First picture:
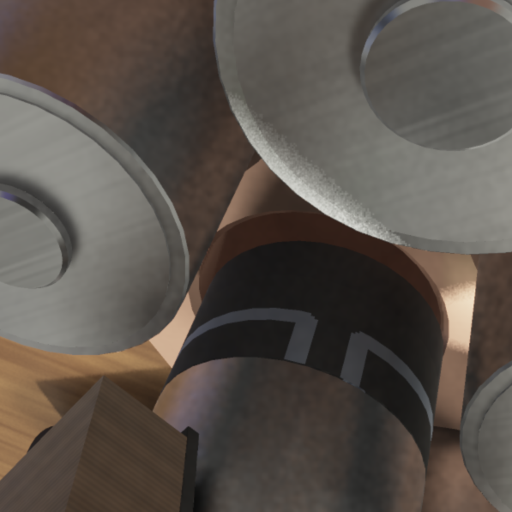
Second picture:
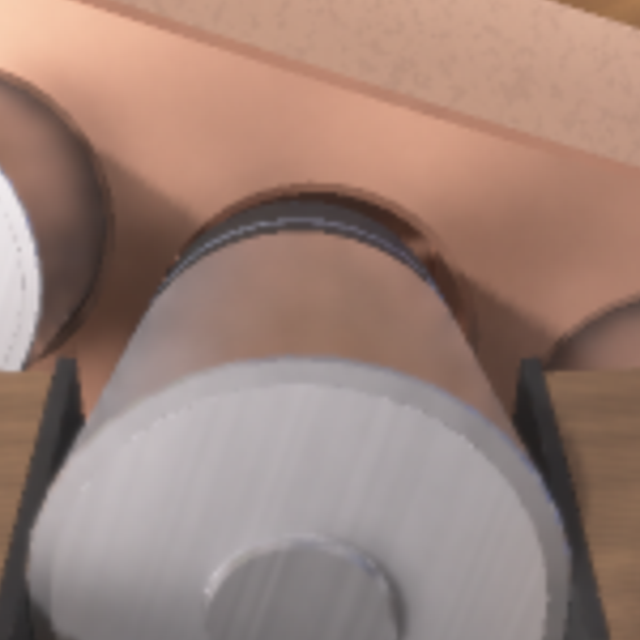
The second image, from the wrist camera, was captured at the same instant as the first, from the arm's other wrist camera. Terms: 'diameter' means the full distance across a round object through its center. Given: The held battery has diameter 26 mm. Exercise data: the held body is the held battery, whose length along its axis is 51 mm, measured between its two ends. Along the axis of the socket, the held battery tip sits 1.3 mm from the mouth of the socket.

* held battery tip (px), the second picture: (298, 348)
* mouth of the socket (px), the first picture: (313, 315)
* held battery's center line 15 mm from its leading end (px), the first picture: (287, 444)
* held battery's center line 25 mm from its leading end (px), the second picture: (298, 444)
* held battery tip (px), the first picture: (320, 331)
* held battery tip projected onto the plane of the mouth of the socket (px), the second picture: (298, 344)
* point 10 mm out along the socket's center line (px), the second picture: (316, 375)
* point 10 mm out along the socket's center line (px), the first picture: (292, 385)
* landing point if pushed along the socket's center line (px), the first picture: (323, 323)
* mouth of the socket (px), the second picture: (315, 344)

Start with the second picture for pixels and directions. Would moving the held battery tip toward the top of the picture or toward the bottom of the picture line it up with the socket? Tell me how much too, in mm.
0.0 mm
